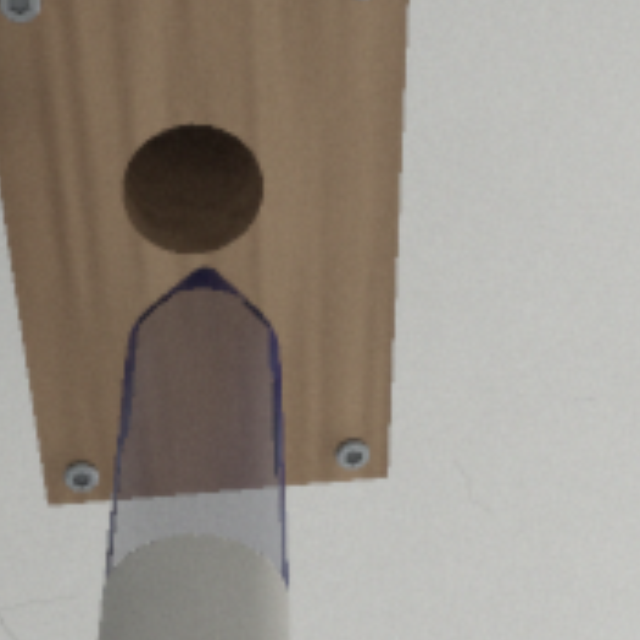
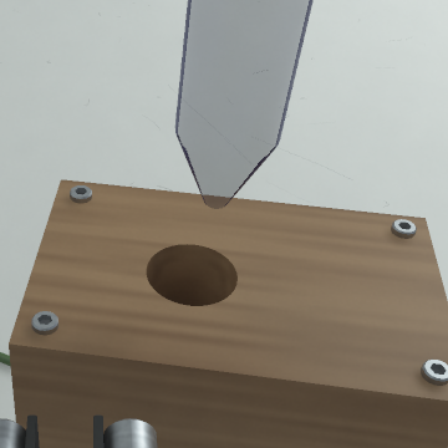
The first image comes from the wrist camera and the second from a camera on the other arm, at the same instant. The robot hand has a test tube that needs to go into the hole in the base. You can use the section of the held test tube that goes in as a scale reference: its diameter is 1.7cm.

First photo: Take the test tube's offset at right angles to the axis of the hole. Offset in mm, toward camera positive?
-2.2 mm
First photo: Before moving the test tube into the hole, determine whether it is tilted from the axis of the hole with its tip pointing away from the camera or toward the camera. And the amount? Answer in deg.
Away, 0.7°
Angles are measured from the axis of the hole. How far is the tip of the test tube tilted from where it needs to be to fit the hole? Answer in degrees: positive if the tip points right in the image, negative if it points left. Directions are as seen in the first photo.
+5.1°
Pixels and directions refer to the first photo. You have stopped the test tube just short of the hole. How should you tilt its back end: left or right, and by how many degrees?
Right, 5.1°
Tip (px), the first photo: (205, 282)
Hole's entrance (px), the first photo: (193, 191)
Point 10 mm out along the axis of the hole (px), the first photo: (198, 231)
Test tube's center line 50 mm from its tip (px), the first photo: (197, 567)
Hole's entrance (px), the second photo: (191, 273)
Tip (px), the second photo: (215, 200)
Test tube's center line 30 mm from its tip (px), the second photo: (241, 47)
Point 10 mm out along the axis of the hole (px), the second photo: (197, 234)
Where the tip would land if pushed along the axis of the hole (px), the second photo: (203, 274)
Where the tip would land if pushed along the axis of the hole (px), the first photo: (194, 207)
